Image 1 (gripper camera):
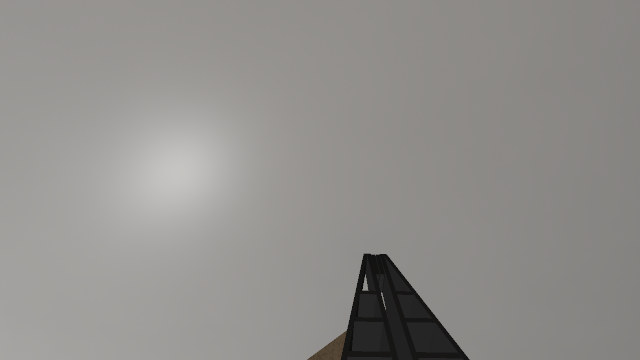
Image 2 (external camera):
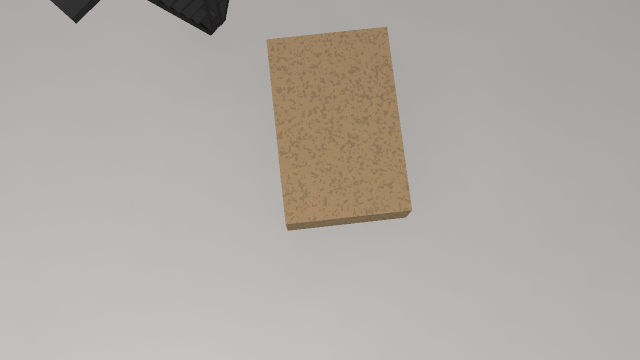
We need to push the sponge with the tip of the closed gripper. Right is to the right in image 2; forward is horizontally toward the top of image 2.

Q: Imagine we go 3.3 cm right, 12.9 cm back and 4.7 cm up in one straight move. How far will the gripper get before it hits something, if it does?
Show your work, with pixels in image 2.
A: Path of the gripper's tip: (210, 21) to (263, 258)
Height above the table: 0.6 cm to 5.3 cm
Nothing is in the way.
Answer: All the way
